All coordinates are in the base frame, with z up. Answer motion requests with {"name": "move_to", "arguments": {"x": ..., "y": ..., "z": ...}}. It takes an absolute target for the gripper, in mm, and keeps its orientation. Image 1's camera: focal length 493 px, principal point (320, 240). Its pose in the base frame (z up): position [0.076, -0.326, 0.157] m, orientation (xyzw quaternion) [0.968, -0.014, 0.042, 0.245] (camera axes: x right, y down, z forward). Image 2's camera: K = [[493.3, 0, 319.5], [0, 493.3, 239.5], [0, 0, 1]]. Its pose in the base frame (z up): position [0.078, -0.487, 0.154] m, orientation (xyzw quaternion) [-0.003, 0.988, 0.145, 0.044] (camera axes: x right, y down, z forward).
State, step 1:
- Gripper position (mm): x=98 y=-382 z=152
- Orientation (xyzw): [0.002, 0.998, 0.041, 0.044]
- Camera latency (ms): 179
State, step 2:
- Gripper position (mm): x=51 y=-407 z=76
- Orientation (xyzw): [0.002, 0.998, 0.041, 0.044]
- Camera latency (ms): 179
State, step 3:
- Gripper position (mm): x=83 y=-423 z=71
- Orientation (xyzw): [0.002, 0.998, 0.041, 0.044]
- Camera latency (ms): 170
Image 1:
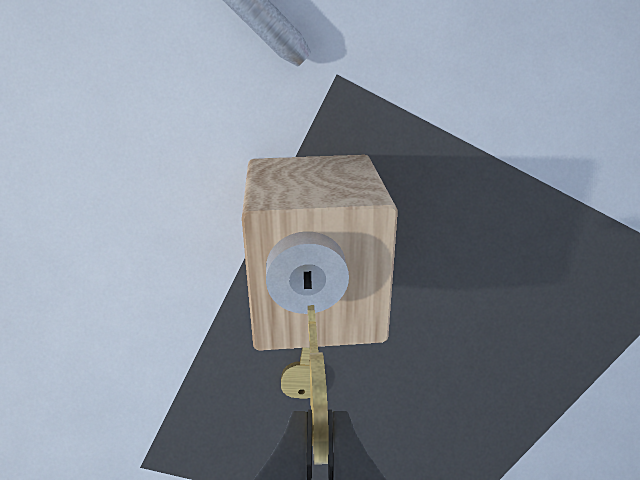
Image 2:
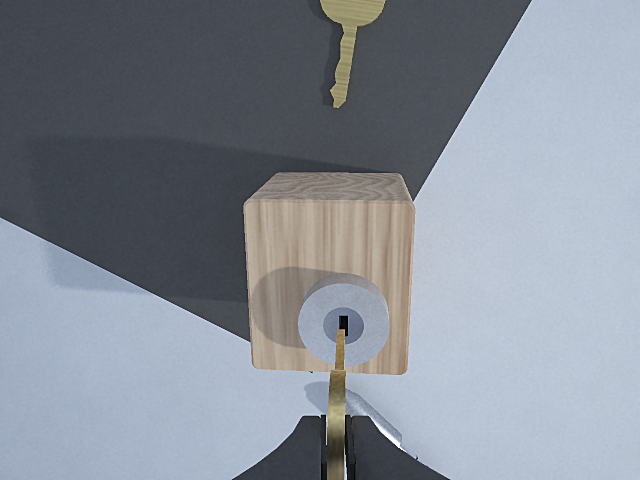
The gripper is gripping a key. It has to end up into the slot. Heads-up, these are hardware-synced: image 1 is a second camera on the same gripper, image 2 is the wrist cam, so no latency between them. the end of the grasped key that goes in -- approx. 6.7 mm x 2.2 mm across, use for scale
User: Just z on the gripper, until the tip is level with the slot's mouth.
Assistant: {"name": "move_to", "arguments": {"x": 83, "y": -423, "z": 59}}
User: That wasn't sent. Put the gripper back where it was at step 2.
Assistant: {"name": "move_to", "arguments": {"x": 51, "y": -407, "z": 76}}
